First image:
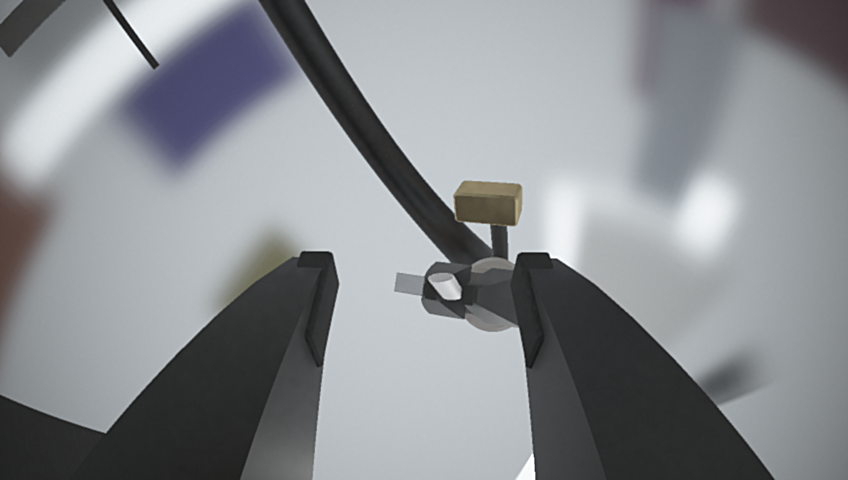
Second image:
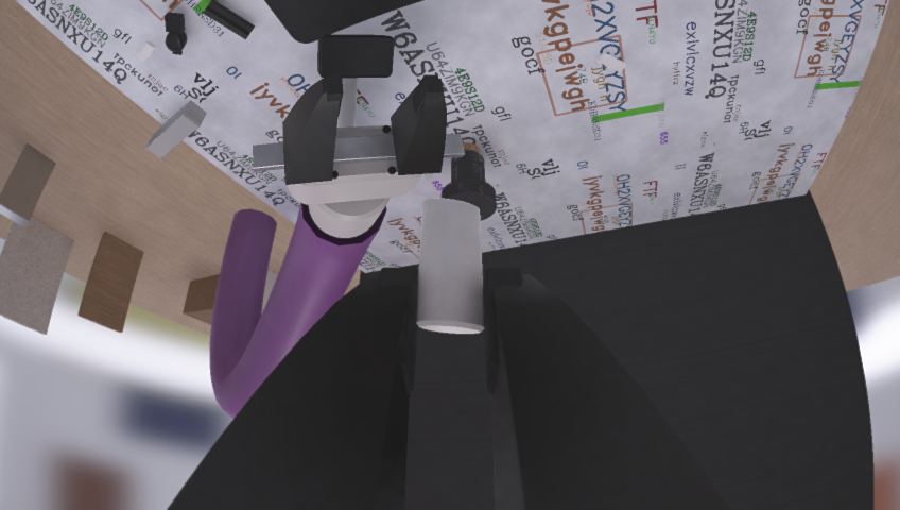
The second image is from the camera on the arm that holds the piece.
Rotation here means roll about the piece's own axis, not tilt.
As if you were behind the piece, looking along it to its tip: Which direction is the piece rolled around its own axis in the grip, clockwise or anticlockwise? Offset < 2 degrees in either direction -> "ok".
clockwise
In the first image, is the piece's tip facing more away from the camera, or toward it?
toward
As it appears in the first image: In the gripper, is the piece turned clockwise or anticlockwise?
anticlockwise
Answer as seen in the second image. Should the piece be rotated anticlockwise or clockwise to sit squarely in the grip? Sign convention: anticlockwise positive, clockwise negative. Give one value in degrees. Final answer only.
13
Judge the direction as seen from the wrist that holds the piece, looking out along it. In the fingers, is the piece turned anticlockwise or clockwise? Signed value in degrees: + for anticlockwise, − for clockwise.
-13
